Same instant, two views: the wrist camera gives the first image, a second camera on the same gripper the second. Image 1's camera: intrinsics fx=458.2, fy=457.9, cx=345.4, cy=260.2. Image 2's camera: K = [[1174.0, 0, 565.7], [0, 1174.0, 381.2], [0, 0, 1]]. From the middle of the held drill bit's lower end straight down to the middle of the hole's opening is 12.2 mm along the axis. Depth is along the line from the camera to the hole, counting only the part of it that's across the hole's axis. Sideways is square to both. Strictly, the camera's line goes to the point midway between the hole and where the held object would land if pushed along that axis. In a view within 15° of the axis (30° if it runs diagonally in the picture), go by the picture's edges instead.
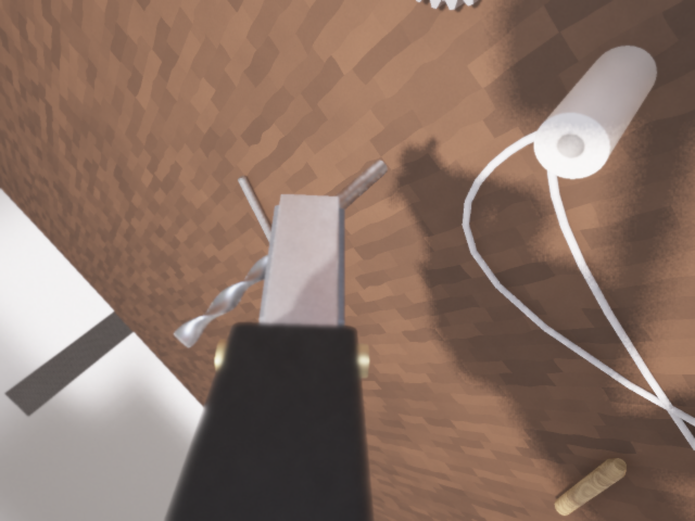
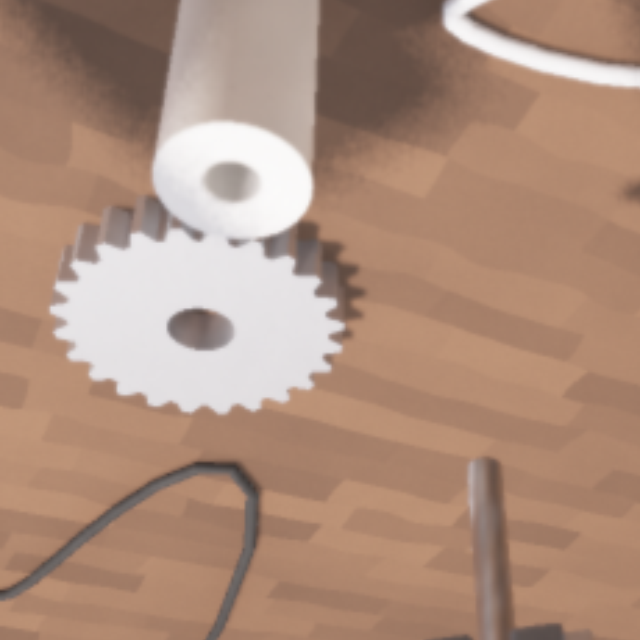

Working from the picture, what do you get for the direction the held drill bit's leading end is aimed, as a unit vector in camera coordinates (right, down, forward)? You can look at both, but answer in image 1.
[0.60, -0.60, 0.53]
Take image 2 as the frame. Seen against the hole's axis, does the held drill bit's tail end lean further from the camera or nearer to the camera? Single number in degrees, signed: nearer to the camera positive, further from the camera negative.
0
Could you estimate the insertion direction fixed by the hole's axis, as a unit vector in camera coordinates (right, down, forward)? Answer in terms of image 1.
[0.60, -0.60, 0.53]
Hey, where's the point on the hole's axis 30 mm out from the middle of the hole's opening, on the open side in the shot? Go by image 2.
(209, 415)
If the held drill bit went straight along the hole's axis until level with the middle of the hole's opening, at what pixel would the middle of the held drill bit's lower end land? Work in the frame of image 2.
(478, 387)
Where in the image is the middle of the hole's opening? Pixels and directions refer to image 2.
(233, 184)
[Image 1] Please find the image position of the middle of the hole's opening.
(569, 147)
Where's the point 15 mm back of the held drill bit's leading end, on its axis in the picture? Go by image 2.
(492, 570)
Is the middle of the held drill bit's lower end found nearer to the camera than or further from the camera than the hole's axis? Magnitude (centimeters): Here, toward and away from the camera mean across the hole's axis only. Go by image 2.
3.5 cm further
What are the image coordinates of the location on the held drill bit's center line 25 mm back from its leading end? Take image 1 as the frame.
(324, 216)
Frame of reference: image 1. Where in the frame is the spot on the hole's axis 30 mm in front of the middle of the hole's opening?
(515, 221)
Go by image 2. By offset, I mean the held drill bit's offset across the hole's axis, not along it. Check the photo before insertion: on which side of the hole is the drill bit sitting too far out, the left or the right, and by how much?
The right, 28 mm
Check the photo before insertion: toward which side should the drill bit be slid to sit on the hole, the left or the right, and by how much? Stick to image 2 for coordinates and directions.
The left, 28 mm
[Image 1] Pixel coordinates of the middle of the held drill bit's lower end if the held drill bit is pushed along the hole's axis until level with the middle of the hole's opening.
(405, 145)
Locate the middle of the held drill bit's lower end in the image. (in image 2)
(484, 464)
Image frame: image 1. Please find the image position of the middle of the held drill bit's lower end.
(381, 166)
